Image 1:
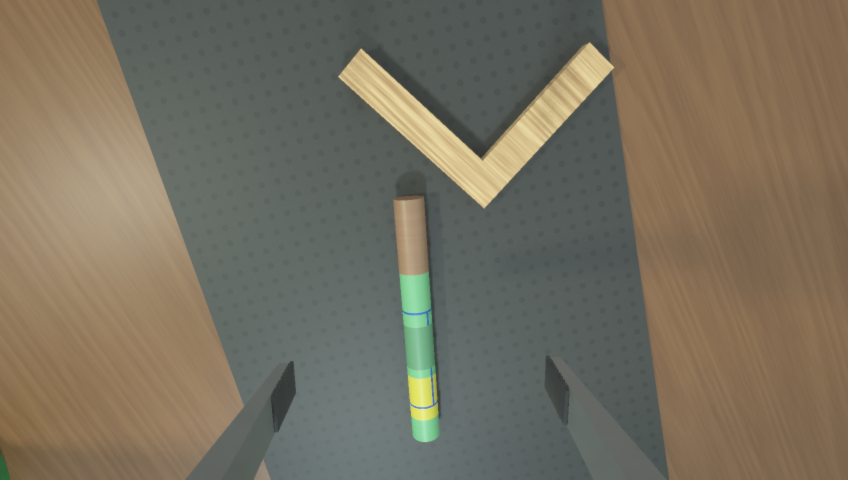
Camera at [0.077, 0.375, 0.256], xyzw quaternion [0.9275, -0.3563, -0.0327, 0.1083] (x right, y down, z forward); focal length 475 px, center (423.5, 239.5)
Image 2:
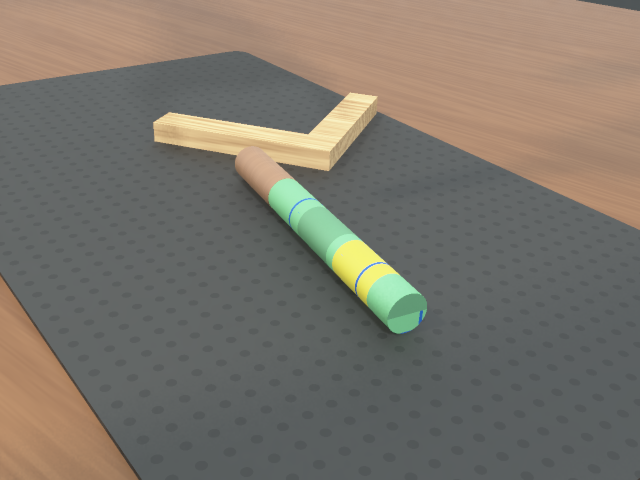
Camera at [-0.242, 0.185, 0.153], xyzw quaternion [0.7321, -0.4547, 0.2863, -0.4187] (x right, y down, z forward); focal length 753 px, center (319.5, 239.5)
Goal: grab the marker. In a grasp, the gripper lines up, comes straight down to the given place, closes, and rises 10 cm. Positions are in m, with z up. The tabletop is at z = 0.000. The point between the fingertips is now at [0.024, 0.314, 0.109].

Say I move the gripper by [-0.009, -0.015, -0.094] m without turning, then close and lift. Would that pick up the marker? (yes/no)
no

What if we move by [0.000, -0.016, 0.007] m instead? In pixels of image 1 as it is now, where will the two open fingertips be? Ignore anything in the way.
[325, 420] and [581, 414]

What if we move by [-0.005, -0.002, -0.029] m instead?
[307, 350] and [518, 346]

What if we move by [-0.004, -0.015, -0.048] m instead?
[338, 349] and [529, 345]

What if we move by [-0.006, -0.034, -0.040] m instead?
[362, 392] and [557, 387]

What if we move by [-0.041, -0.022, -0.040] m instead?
[287, 422] and [479, 418]

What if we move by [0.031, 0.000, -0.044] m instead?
[373, 278] and [574, 274]

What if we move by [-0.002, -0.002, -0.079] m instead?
[334, 302] and [503, 299]
